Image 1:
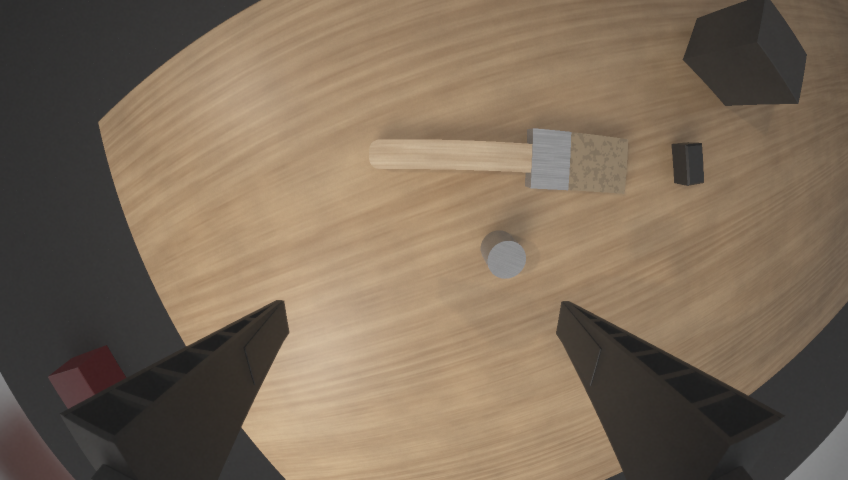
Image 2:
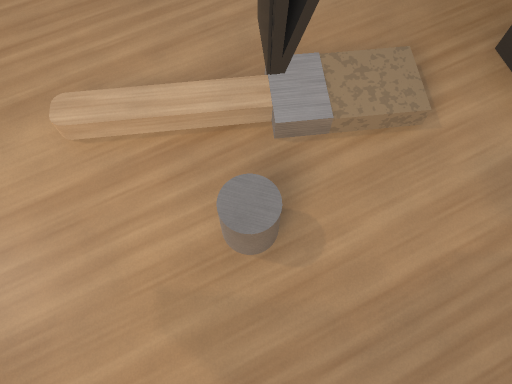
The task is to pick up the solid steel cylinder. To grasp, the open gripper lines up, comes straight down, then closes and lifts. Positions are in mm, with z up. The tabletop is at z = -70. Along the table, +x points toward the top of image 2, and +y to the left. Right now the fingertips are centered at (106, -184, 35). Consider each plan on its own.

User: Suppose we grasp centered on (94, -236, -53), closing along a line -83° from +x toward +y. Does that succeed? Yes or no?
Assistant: No

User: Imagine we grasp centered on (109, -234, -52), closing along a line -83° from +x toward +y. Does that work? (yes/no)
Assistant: yes

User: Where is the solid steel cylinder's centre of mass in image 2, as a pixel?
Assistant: (249, 216)

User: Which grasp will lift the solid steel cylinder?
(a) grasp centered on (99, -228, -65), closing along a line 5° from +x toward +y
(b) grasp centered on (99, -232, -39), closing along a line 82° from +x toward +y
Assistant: (a)

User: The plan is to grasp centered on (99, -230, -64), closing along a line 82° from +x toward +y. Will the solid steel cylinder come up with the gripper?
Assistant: Yes

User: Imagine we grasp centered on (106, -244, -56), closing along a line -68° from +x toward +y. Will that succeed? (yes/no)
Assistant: yes
